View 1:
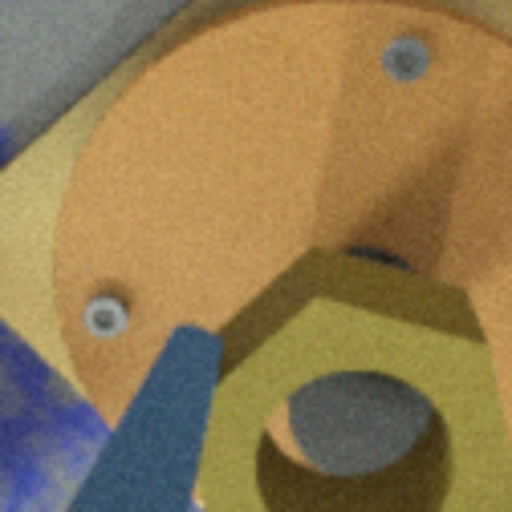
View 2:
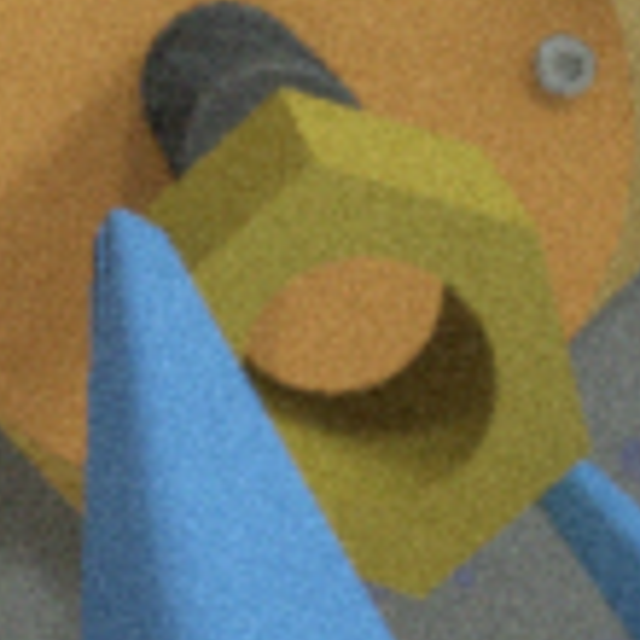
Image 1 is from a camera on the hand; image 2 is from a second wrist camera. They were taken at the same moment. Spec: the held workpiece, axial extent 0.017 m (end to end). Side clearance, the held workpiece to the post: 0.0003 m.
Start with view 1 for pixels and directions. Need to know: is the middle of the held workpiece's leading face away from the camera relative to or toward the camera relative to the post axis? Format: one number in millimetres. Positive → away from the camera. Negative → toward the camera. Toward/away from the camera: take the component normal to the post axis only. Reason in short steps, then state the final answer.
View 1: leading end at (347, 392), post at (365, 416)
View 2: leading end at (328, 281), post at (281, 165)
Let g be the gap along the axis, d the offset away from view 1's camera, and s the offset to the right in view 1
s ≈ -2.1 mm
In view 1 it looks -2.7 mm out along the axis: 0.53 g + 0.85 d + 0.01 s = -2.7
In view 2 it looks 10.1 mm out along the axis: 0.34 g - 0.79 d - 0.52 s = 10.1
Solving: g = 7.8 mm, d = -8.0 mm
Answer: -8.0

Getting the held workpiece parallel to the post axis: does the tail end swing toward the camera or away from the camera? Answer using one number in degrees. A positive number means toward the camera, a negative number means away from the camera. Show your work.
If it were straight, the held workpiece would be seen about 31° from end-on
It's seen about 25° from end-on
Its tail end leans 31 - 25 = 6° toward the camera, so its leading end points away from the camera
Answer: -6

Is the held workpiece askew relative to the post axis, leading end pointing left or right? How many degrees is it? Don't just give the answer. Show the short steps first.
Leading end at (347, 392)
10 mm back along its center line: (351, 432)
If it were straight, that would be at (346, 441)
The difference has a component of 5.0 px right
At about 9.24 px/mm, that's 5.0 / 9.24 = 0.5 mm
Its tail end leans asin(0.5 / 10) = 3° that way, so its leading end points left
Answer: 3 degrees left
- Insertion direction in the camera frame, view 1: [-0.01, -0.21, 0.98]
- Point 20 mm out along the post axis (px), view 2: (332, 236)
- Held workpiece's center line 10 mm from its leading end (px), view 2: (350, 337)
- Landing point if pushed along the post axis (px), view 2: (308, 251)
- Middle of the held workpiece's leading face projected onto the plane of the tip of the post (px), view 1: (347, 357)

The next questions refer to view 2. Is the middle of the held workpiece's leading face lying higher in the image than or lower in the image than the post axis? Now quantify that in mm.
8.0 mm lower

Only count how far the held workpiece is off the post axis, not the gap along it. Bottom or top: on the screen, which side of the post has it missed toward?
bottom
